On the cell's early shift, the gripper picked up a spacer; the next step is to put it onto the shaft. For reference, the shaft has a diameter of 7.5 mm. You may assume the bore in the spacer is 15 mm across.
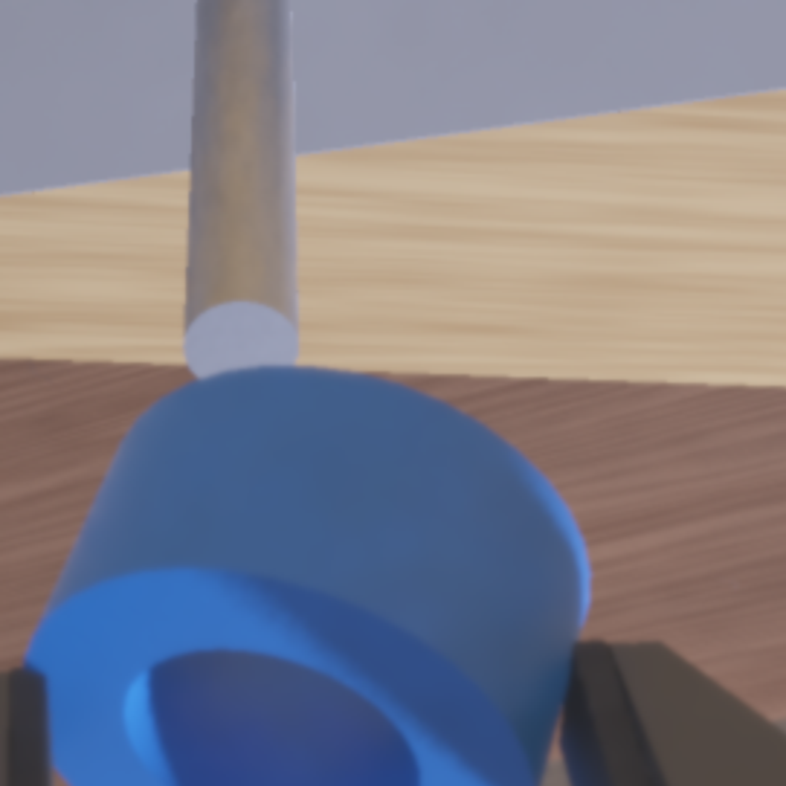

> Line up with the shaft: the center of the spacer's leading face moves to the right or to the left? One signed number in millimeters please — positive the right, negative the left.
-5.8
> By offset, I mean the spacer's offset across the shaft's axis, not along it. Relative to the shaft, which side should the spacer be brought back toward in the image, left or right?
Left
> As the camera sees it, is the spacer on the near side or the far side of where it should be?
the near side
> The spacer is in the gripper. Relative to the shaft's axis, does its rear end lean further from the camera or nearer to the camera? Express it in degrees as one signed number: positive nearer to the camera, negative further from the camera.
-4
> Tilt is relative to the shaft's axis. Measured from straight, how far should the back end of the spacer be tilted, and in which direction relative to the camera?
4°, toward the camera
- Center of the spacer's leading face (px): [343, 544]
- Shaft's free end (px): [241, 347]
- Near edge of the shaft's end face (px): [239, 301]
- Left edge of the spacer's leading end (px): [112, 498]
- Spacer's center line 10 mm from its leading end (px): [293, 685]
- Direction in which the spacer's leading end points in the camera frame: [0.34, -0.70, 0.63]
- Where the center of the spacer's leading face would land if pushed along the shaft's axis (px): [331, 230]
